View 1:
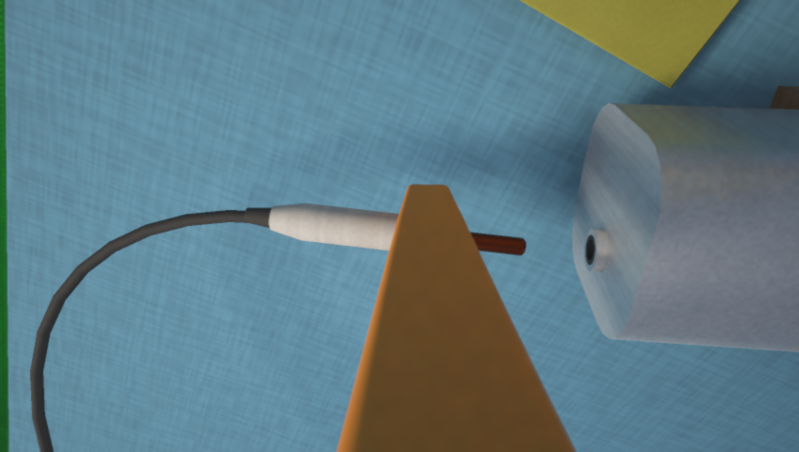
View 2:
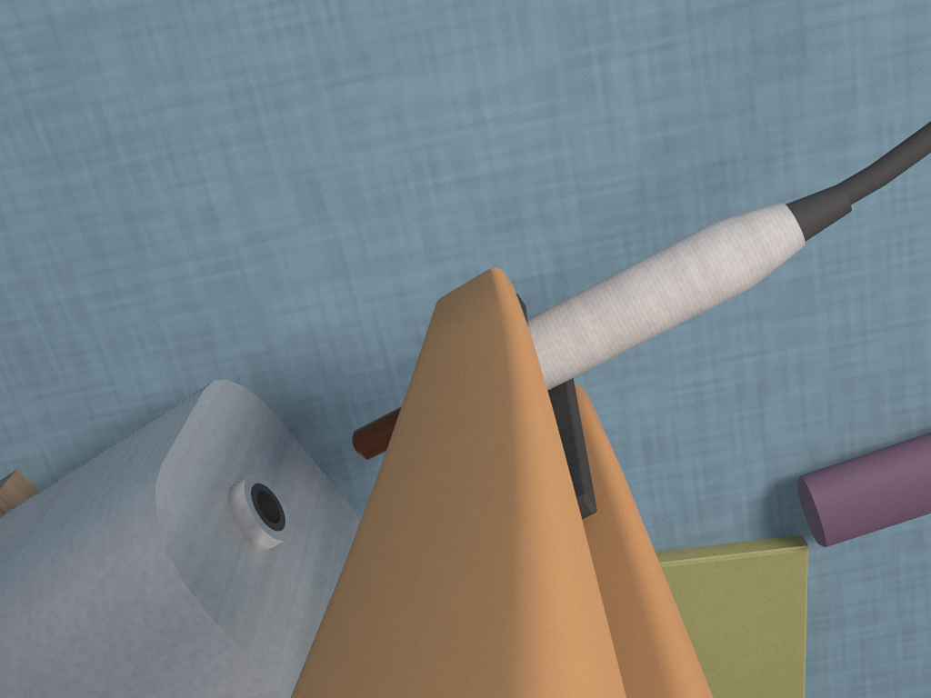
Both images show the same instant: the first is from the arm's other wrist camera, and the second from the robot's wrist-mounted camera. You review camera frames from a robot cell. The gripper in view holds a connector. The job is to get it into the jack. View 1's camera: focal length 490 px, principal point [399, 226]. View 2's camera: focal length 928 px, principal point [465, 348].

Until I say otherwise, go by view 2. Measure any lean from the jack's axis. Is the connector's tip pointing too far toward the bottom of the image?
No
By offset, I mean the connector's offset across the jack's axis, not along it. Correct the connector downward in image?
Yes
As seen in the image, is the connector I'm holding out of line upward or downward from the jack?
upward
